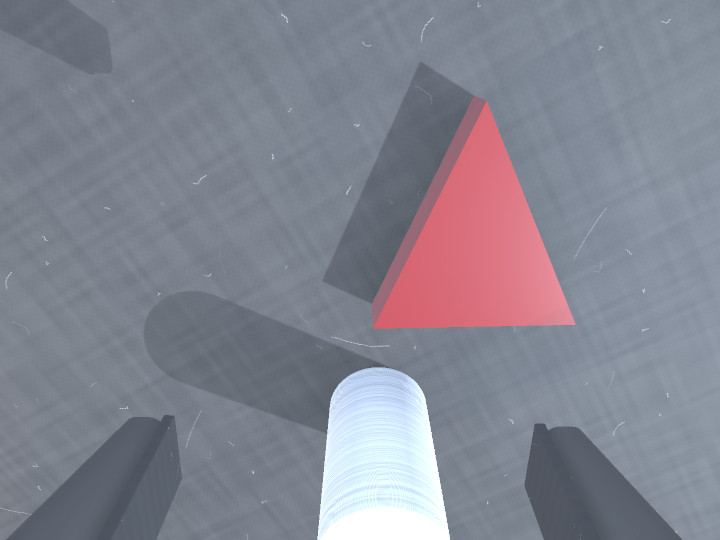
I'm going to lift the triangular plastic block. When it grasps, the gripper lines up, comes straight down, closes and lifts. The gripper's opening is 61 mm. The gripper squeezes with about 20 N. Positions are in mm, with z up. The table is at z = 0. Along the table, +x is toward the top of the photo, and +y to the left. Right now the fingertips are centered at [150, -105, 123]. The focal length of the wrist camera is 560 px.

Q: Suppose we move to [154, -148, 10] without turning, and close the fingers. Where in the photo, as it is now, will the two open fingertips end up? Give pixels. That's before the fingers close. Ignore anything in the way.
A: [393, 228] and [562, 232]

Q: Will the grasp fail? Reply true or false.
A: false

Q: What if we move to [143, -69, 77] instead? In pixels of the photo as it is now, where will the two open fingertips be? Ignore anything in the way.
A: [95, 349] and [333, 354]

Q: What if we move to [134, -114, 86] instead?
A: [269, 399] and [515, 405]
